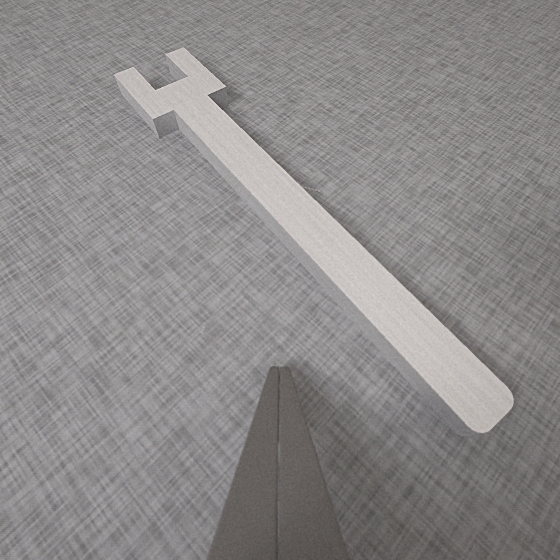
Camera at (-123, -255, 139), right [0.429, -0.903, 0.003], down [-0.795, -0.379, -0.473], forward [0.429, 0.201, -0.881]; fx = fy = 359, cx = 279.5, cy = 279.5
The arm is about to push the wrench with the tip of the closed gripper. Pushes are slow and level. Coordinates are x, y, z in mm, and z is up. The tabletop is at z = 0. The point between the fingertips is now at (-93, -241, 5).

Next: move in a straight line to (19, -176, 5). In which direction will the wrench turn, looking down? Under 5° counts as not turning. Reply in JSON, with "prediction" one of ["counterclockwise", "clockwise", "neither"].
{"prediction": "neither"}
